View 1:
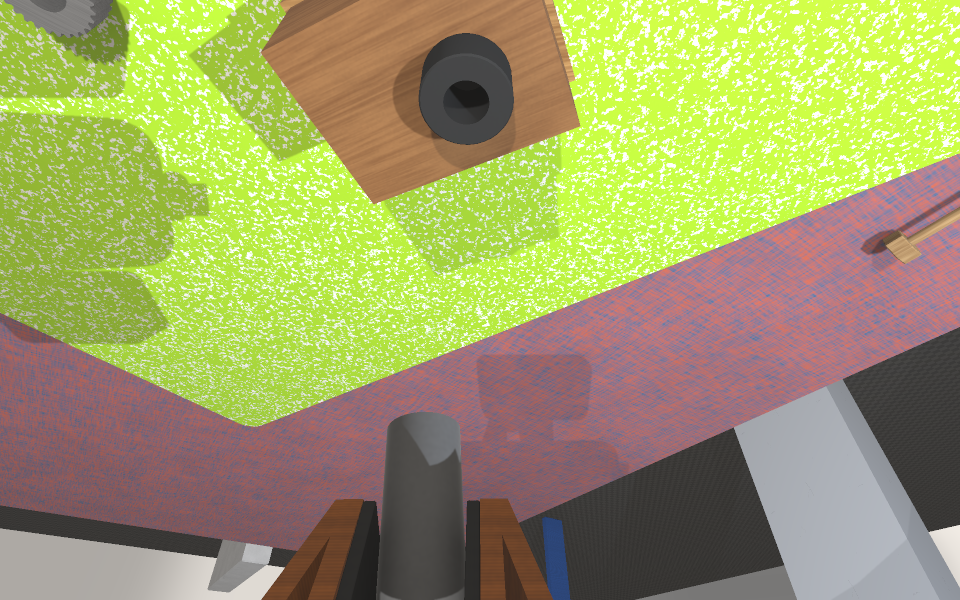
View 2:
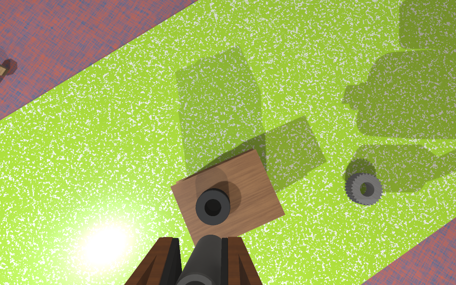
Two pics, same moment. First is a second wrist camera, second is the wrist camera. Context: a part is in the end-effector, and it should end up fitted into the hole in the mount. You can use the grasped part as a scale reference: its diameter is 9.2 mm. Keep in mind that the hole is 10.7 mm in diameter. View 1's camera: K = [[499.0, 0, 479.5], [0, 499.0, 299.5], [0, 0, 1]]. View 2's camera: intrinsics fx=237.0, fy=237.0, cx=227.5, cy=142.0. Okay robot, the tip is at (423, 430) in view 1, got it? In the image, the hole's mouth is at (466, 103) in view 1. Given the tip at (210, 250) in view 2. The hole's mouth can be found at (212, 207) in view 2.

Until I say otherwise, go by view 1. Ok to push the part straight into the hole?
No. Tilt the part's rear end 3° to the left, pivoting on its tip. Shift the part 4.2 mm to the right and 2.3 mm nearer to the camera. Then slide it straight in.
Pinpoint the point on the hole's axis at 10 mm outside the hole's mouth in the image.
(465, 125)
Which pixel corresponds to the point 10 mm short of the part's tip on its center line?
(422, 510)
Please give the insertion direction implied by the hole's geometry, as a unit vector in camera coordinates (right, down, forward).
[-0.01, -0.75, 0.66]
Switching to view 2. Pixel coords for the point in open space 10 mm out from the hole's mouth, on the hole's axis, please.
(211, 210)
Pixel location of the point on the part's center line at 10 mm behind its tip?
(205, 266)
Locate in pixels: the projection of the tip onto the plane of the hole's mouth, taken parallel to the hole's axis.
(219, 204)
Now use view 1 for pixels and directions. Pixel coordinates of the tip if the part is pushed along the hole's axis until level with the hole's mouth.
(447, 111)
